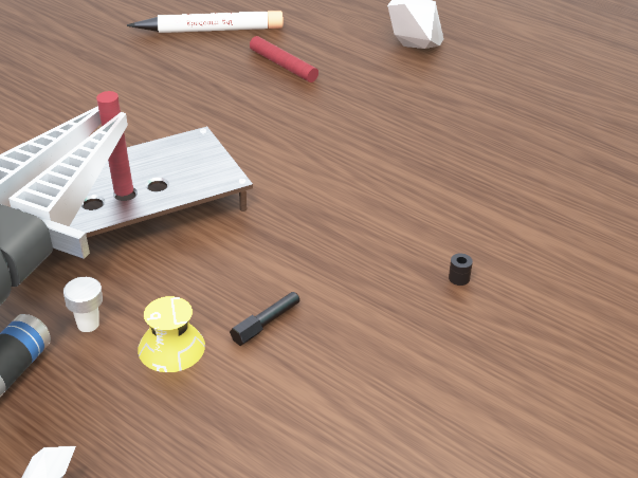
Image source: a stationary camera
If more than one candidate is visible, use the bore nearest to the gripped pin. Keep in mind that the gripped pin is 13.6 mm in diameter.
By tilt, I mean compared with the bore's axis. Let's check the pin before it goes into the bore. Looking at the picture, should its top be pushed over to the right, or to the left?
Right
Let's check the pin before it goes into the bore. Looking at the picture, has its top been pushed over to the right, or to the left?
Left
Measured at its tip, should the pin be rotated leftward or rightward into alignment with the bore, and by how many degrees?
Leftward, 2.1°
